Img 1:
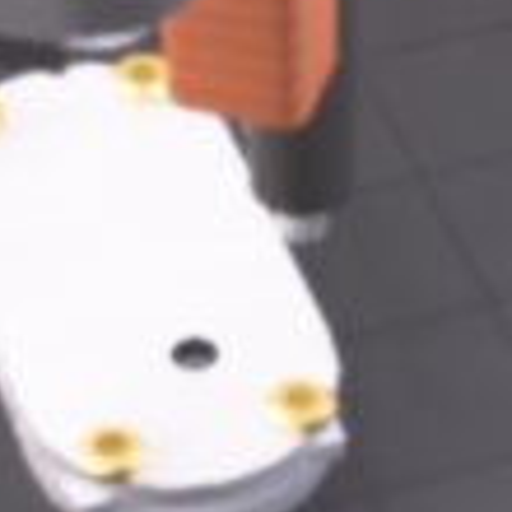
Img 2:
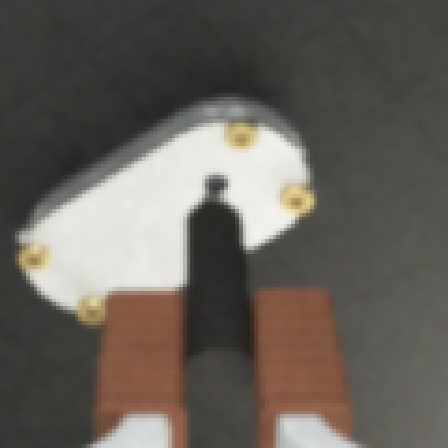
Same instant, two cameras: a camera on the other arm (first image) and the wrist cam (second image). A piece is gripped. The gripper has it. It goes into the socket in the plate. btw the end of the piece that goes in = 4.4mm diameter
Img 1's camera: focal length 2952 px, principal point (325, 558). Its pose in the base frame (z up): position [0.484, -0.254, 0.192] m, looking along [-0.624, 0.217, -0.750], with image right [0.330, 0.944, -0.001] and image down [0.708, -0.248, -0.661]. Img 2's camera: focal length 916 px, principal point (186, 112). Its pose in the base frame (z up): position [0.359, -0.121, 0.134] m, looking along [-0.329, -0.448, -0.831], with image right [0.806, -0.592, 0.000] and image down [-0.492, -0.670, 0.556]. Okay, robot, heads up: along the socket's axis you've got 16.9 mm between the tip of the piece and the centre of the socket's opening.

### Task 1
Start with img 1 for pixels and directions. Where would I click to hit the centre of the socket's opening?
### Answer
(194, 354)
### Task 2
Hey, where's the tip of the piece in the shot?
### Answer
(301, 225)
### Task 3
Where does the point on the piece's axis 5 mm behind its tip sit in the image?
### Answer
(300, 180)
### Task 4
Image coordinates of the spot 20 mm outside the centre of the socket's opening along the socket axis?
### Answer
(186, 183)
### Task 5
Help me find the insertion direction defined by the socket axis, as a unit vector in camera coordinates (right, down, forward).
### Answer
[0.00, 0.66, 0.75]
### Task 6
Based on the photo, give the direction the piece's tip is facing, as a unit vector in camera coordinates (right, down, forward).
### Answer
[0.00, 0.66, 0.75]
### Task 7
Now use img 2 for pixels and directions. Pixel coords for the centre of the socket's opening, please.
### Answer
(215, 184)
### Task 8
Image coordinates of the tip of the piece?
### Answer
(212, 202)
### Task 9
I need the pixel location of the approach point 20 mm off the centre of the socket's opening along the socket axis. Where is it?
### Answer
(219, 263)
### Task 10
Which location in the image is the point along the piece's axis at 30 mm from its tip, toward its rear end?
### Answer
(219, 353)
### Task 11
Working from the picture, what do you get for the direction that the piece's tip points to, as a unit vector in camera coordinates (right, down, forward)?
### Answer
[-0.01, -0.56, 0.83]
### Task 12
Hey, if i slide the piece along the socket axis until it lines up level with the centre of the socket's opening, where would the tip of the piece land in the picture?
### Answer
(210, 139)
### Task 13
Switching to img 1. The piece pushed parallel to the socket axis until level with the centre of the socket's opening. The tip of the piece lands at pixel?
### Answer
(302, 368)
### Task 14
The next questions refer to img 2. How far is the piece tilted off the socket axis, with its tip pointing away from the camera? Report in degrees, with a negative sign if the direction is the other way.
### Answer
0.0
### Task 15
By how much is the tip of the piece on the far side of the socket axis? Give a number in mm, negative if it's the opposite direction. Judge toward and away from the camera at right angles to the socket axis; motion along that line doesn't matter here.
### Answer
-9.7
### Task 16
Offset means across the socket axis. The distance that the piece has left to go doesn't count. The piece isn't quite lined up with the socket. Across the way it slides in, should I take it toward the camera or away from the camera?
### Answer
away
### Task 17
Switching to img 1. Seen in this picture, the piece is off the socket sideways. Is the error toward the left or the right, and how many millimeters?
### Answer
Toward the right, 9.5 mm
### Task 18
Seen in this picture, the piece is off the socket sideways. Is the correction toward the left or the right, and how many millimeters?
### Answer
Toward the left, 9.5 mm
